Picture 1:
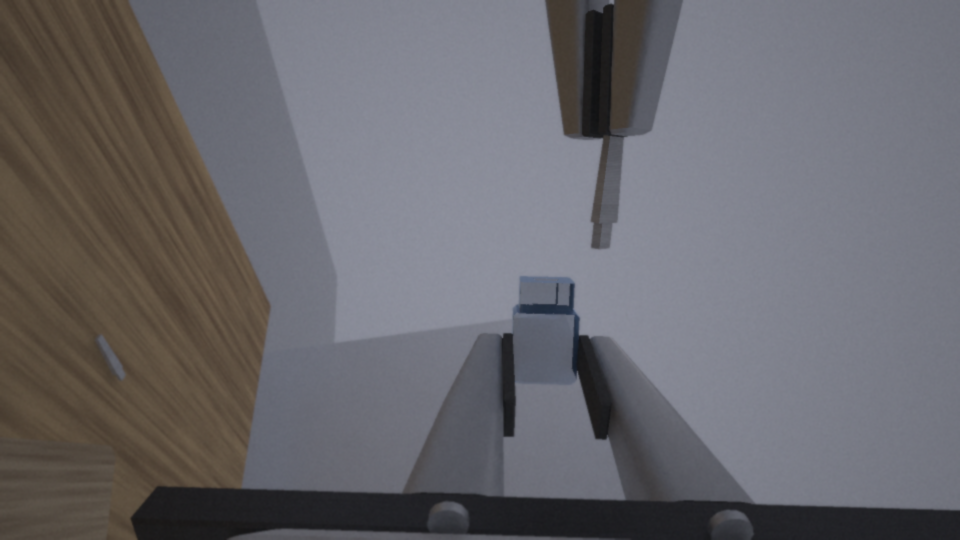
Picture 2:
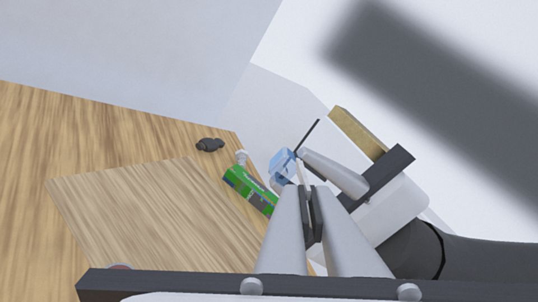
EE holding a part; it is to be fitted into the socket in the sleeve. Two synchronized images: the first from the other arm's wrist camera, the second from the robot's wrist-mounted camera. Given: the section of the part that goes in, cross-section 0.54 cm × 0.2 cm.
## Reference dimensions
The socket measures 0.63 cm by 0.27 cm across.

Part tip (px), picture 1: [601, 248]
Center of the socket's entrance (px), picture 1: [546, 279]
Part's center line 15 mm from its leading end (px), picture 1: [608, 184]
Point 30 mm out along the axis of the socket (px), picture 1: [551, 149]
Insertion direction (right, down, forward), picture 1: [-0.02, 0.99, 0.15]
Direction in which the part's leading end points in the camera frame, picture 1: [-0.06, 0.97, 0.21]
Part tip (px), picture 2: [297, 162]
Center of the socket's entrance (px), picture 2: [283, 175]
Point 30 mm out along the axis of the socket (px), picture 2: [283, 204]
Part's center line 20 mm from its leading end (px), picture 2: [303, 180]
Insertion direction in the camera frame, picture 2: [0.02, -0.35, 0.94]
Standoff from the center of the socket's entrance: 7.6 mm
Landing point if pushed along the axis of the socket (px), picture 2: [296, 156]
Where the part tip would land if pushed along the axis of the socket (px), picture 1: [599, 279]

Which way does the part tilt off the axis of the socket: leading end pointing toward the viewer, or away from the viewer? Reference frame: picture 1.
Away

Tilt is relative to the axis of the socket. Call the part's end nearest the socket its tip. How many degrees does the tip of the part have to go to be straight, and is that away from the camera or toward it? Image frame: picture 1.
3°, toward the camera

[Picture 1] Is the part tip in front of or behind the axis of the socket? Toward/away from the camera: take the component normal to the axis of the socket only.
Behind

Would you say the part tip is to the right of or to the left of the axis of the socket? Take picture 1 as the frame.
Right

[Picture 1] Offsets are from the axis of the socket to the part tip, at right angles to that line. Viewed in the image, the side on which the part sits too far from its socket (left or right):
Right

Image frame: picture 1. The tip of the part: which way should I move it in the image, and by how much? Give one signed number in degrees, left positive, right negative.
-3°

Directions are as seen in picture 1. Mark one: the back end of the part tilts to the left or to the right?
right

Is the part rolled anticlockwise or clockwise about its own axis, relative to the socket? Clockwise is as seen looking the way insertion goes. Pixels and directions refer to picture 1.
Anticlockwise
